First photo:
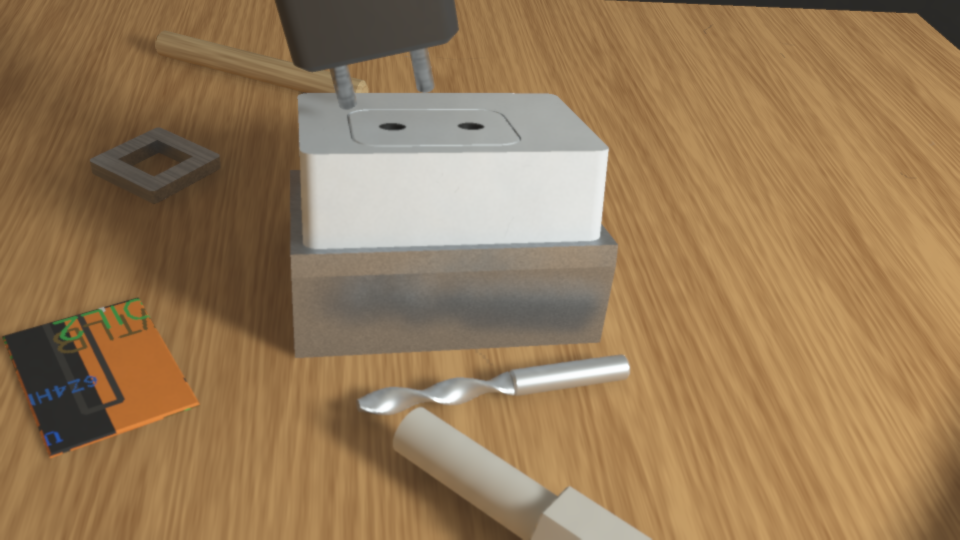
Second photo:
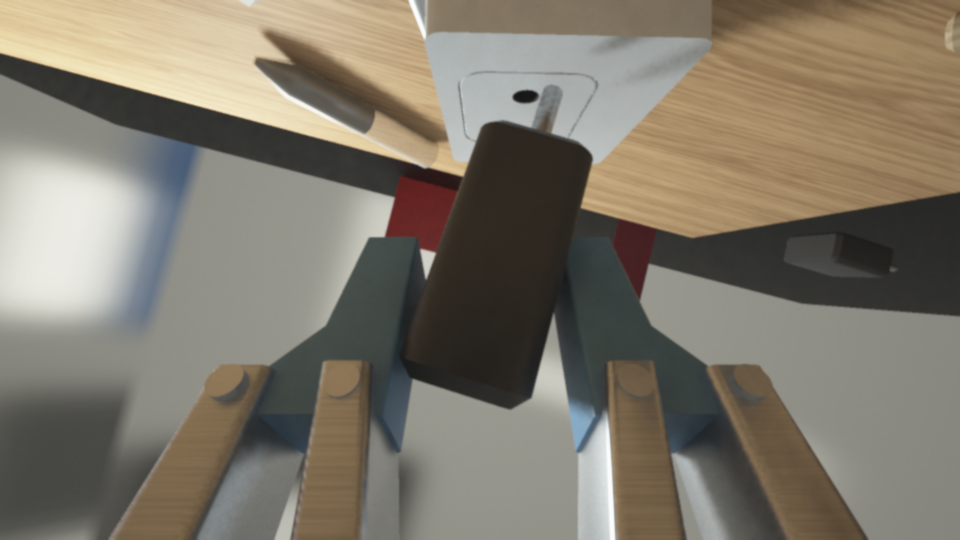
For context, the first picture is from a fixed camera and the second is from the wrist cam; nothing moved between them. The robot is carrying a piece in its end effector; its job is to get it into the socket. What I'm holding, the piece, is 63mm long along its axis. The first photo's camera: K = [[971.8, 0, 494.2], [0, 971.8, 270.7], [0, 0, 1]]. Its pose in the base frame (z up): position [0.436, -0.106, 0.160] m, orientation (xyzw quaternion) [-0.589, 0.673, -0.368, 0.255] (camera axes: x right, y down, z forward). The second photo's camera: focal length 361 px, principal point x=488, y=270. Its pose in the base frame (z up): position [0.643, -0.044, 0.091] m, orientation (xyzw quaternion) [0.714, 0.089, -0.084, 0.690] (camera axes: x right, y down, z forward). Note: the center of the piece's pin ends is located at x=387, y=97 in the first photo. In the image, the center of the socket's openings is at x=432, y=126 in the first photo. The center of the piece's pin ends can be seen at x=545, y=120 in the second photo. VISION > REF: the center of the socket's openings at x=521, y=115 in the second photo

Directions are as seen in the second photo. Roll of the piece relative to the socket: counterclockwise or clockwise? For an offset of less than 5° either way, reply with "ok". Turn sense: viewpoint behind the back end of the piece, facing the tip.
ok
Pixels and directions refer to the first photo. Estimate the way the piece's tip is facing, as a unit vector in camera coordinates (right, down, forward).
[0.12, 0.73, 0.67]
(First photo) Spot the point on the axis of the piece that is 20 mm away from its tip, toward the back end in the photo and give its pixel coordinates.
x=370, y=22
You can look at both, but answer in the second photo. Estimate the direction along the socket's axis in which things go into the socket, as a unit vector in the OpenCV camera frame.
[0.02, -1.00, 0.03]
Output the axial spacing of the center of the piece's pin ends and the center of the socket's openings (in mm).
6 mm
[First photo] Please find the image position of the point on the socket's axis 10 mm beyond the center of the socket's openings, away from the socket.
x=433, y=85
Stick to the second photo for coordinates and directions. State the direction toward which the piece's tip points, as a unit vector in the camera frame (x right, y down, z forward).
[0.29, -0.92, 0.25]
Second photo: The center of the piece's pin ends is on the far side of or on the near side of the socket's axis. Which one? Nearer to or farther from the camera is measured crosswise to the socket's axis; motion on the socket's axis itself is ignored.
Near side
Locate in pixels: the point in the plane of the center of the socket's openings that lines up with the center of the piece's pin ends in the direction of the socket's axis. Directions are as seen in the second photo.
x=545, y=95
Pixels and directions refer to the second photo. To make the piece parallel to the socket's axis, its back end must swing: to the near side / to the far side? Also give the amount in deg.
Far side, 15°
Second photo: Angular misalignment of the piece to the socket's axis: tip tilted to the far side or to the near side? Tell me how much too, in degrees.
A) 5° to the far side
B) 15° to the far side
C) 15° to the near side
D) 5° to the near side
B
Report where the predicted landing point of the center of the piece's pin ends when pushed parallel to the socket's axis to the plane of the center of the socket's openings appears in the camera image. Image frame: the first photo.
x=387, y=121
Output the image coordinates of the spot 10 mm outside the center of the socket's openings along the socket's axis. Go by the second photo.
x=521, y=152
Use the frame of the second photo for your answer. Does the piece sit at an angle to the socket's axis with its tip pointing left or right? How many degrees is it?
Right, 14°
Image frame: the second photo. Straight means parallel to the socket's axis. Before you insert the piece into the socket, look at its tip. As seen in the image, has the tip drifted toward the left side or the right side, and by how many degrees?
The right side, 14 degrees
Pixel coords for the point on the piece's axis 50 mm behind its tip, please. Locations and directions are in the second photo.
x=483, y=322
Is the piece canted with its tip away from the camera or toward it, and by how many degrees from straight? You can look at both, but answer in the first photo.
Tip away from the camera, 18°
